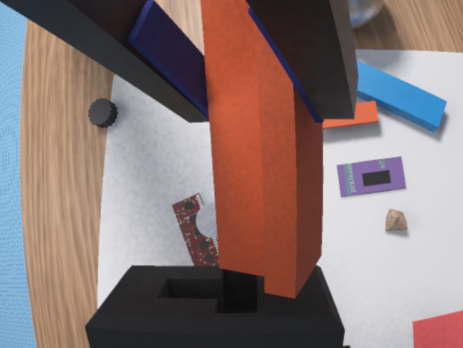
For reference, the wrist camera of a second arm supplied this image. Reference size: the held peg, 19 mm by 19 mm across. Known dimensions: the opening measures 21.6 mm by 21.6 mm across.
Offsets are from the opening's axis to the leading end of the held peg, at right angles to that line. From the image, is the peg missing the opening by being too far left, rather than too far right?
No
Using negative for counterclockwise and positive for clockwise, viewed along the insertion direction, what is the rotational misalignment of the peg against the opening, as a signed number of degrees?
+24°
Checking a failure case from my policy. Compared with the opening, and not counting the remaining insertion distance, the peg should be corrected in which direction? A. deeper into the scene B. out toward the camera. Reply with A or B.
A
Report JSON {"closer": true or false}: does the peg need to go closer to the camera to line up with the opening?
{"closer": false}
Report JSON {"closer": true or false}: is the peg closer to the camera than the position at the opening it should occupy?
{"closer": true}
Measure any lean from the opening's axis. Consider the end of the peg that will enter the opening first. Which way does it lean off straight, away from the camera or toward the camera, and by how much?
Away from the camera, 2°
